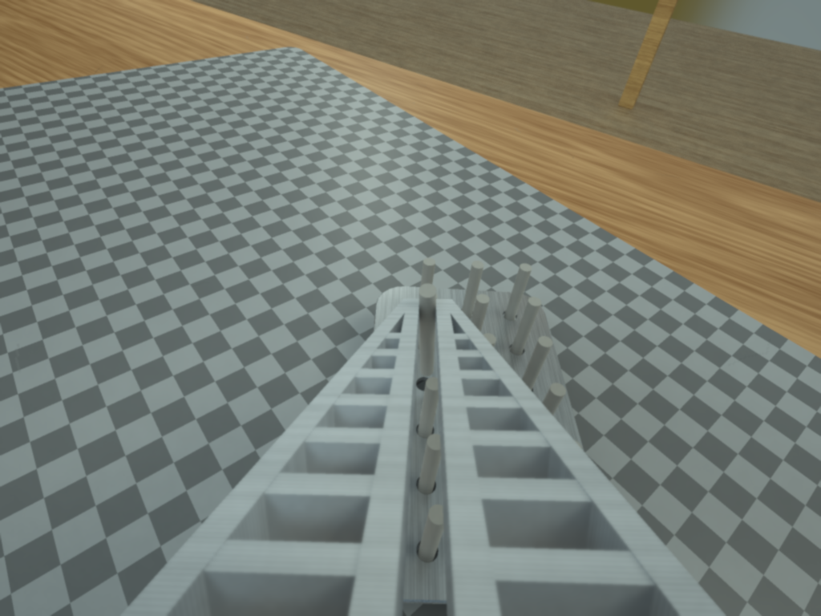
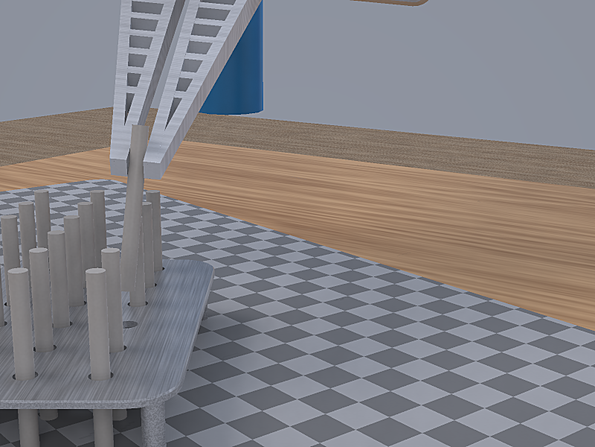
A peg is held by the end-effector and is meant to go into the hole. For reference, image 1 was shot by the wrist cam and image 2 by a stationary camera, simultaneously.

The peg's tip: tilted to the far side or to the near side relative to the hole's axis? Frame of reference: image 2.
Near side

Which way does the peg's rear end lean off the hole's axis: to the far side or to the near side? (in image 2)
Far side

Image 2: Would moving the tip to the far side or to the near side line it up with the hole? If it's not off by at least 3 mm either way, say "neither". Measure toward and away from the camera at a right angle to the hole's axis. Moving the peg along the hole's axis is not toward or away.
neither

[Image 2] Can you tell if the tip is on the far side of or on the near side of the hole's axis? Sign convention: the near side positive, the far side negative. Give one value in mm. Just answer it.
-1

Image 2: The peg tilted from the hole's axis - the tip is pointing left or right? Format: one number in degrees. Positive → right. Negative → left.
-7.2

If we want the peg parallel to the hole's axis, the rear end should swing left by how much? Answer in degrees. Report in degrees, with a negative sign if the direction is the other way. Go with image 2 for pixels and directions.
+7.2
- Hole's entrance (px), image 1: [424, 383]
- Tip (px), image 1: [426, 370]
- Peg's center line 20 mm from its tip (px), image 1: [427, 336]
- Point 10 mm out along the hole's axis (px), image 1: [427, 365]
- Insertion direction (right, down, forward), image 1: [-0.07, 0.70, 0.71]
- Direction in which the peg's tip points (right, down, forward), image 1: [0.03, 0.56, 0.83]
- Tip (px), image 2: [126, 290]
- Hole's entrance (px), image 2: [127, 324]
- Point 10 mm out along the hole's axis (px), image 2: [125, 286]
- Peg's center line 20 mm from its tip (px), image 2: [133, 210]
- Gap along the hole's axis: 9 mm
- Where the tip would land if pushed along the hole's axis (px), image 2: [127, 323]
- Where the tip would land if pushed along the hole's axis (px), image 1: [424, 386]
